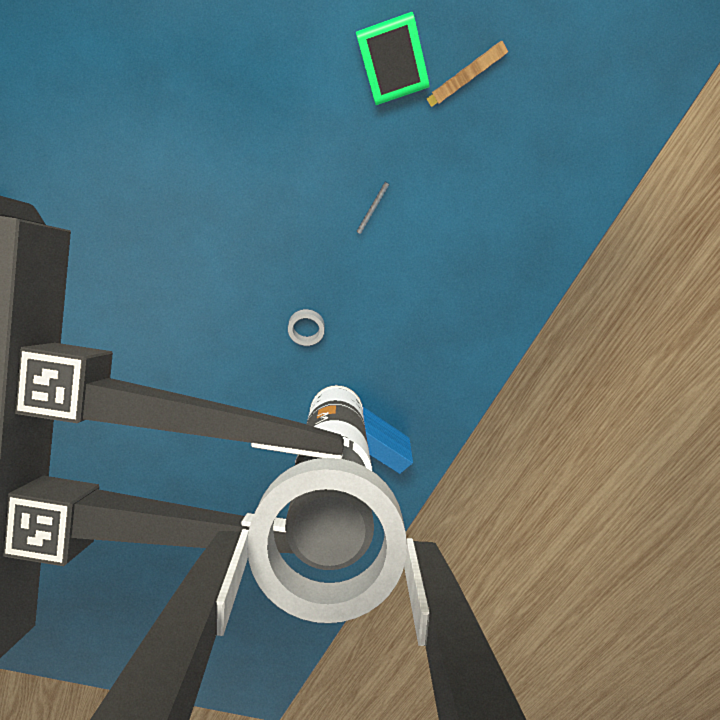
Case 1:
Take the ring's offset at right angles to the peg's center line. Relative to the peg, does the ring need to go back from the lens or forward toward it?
Back from the lens, 4.6 mm.
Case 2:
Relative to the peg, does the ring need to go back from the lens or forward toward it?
Back from the lens, 4.6 mm.
